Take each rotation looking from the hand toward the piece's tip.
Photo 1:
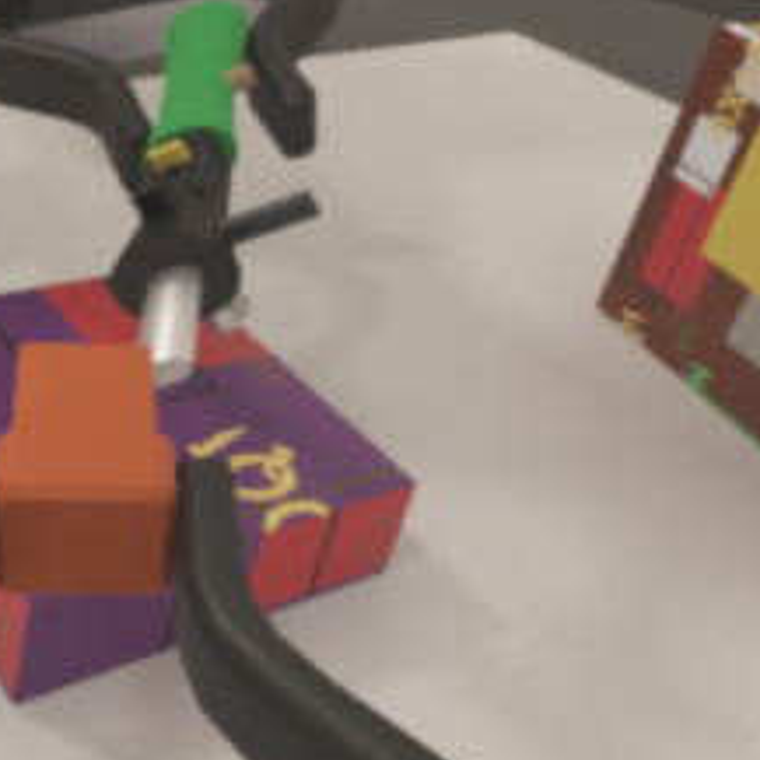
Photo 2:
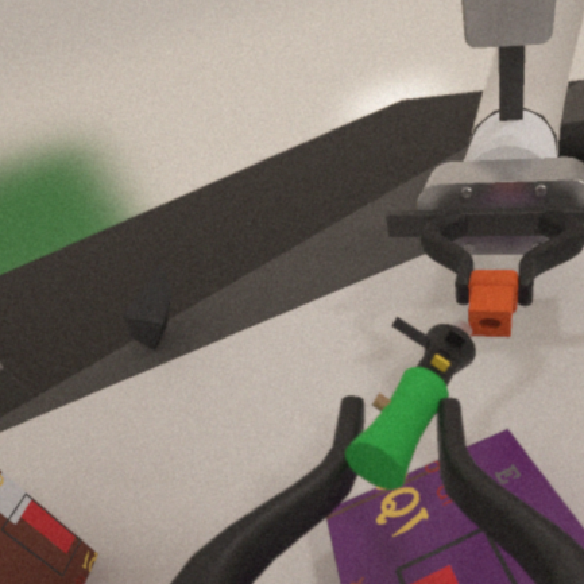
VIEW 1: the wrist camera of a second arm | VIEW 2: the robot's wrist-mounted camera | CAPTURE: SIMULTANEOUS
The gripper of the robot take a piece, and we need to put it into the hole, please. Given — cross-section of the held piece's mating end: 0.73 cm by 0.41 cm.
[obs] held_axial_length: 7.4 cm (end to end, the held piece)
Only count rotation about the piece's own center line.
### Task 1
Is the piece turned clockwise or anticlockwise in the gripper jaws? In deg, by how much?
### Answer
25° clockwise
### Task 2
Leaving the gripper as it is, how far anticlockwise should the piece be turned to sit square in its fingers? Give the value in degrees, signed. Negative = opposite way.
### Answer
25
